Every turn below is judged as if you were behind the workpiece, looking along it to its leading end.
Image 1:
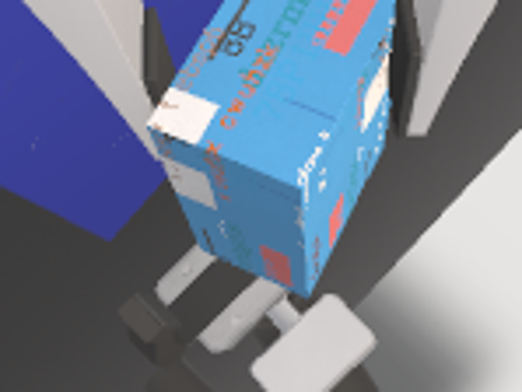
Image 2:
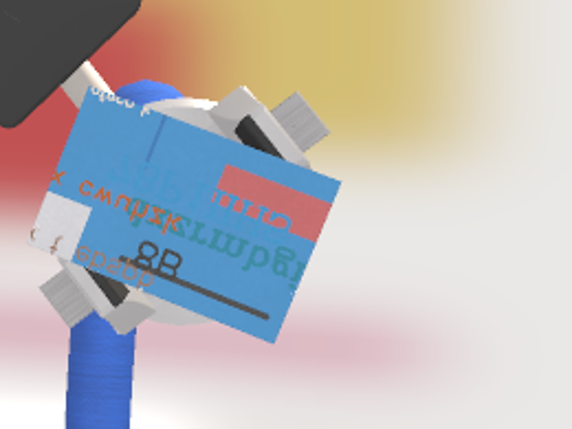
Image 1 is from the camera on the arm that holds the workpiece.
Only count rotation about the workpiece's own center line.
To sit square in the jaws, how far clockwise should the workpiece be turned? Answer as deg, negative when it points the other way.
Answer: -31

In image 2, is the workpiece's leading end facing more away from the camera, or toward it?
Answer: Toward
